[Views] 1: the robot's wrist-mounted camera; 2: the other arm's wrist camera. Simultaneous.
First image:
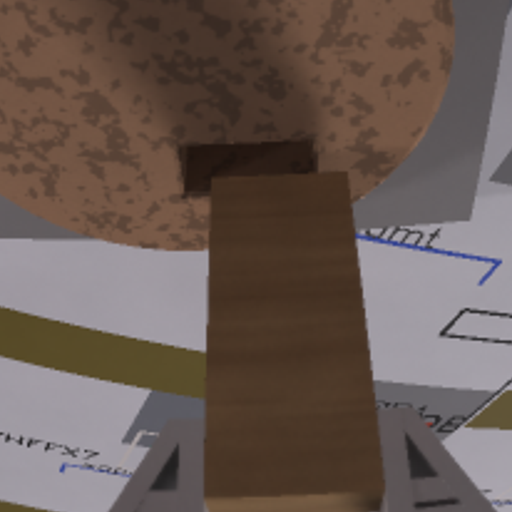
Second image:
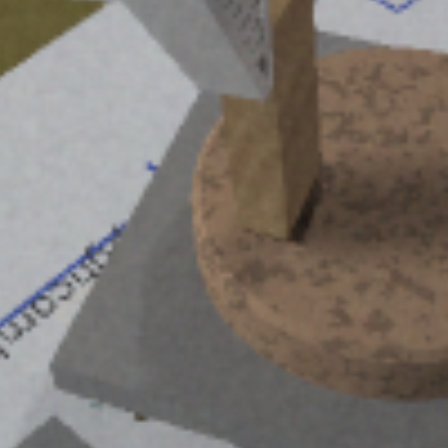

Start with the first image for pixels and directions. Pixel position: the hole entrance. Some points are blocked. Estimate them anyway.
(247, 170)
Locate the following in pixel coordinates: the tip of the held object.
(280, 195)
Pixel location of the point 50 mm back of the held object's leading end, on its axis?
(293, 463)
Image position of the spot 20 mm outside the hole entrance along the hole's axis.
(248, 256)
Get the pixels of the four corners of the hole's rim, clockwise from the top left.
(176, 148), (313, 142), (314, 189), (184, 195)
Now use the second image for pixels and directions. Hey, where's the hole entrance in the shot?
(290, 195)
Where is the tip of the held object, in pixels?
(280, 194)
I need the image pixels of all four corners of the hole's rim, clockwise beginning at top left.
(282, 152), (333, 164), (299, 242), (245, 228)
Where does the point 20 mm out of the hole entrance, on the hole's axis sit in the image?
(289, 133)
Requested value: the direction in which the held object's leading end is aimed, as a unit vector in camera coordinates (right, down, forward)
[0.09, 0.66, 0.75]
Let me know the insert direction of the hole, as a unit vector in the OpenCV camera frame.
[0.05, 0.65, 0.76]
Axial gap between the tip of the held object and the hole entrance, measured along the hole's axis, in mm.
6.4 mm
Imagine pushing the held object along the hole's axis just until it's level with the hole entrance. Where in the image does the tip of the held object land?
(280, 214)
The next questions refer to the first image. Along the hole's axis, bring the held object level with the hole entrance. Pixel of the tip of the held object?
(279, 169)
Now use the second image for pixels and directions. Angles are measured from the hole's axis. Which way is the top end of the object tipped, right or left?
It's tipped left.
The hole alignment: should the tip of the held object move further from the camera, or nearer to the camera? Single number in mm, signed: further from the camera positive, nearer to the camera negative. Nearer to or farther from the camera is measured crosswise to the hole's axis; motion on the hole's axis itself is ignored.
5.4
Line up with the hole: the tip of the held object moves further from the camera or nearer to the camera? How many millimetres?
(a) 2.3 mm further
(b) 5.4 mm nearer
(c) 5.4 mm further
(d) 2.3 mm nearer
c
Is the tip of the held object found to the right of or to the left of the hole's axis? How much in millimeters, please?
Left, 2.2 mm
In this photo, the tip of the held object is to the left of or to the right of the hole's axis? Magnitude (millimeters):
Left, 2.2 mm
